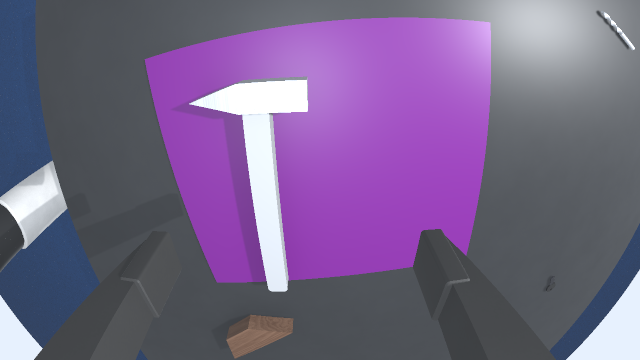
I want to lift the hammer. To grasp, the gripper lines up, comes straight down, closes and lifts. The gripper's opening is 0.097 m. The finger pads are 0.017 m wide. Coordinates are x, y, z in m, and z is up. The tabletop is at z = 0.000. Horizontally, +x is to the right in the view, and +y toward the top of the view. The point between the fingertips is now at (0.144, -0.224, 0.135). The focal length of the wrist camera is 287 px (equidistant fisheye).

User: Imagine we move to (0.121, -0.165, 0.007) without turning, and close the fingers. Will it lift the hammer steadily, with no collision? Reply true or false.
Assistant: false

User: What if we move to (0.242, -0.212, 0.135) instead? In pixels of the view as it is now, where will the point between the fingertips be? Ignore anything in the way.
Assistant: (522, 218)

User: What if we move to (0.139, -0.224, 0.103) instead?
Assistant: (286, 209)

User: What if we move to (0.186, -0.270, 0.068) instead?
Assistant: (364, 239)

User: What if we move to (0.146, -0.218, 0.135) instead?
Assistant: (296, 242)

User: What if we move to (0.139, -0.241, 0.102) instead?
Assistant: (288, 237)

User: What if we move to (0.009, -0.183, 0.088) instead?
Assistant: (77, 132)

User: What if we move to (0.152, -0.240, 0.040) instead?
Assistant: (314, 180)

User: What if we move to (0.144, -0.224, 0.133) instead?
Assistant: (292, 251)
